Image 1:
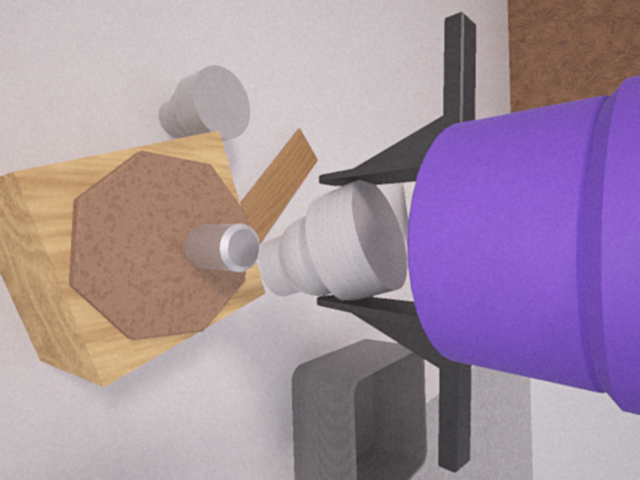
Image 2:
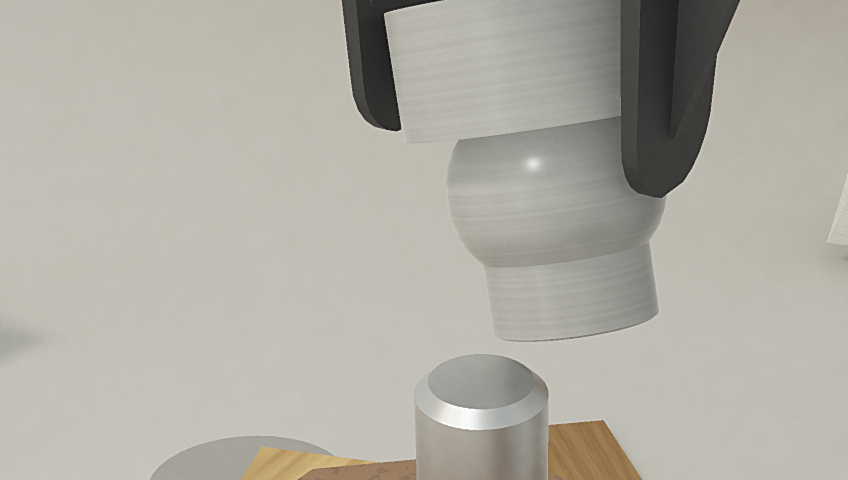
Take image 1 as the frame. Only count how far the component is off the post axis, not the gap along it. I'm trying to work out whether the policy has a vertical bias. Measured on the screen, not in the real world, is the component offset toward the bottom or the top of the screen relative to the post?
Bottom
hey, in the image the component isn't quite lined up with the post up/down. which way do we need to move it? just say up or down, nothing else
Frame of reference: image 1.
up
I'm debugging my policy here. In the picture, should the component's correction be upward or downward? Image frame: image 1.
Upward
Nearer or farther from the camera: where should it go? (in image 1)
nearer
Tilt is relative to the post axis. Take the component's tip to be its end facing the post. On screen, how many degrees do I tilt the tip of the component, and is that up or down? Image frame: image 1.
18.3°, up
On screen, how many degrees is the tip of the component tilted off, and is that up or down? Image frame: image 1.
18.3°, down
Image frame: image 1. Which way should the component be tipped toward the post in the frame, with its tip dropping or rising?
rising
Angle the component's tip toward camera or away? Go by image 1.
away
